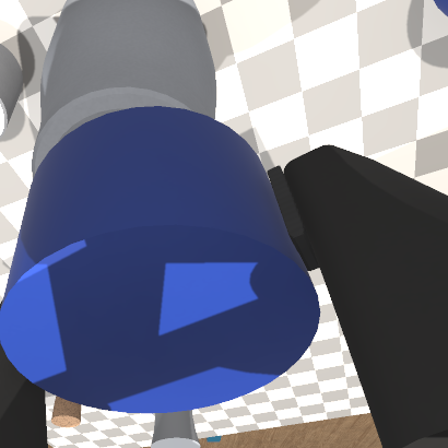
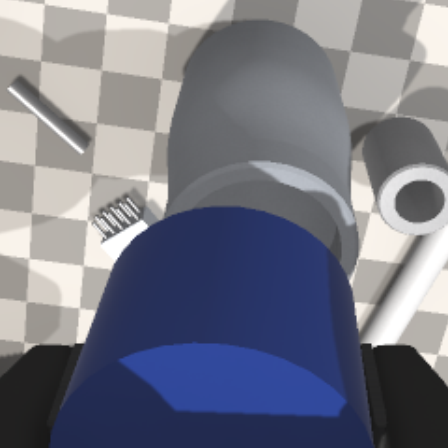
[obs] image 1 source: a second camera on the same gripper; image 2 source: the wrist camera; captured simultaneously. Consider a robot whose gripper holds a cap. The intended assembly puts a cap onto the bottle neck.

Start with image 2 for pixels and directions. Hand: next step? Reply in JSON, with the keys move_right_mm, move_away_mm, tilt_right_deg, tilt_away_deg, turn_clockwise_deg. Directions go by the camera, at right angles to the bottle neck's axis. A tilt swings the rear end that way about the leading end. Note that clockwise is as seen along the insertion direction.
{"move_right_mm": 5.6, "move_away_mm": 0.1, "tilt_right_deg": 2, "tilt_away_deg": 0, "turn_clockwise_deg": 0}
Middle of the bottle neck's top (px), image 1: (126, 182)
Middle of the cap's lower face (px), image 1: (148, 220)
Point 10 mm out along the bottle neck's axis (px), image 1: (125, 210)
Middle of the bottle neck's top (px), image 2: (259, 251)
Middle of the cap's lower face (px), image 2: (229, 310)
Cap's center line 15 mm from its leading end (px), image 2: (221, 382)
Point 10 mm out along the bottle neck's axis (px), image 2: (258, 286)
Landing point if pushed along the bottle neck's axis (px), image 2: (233, 250)
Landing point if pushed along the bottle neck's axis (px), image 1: (147, 172)

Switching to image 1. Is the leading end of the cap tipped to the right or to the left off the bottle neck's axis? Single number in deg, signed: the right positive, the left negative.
-2

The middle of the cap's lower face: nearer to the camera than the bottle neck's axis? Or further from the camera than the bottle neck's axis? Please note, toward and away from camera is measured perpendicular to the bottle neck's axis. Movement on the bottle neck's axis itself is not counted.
Nearer

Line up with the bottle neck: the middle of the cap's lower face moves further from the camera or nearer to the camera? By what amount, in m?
Further, 0.0028 m

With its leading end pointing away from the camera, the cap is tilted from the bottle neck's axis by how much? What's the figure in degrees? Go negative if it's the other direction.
1
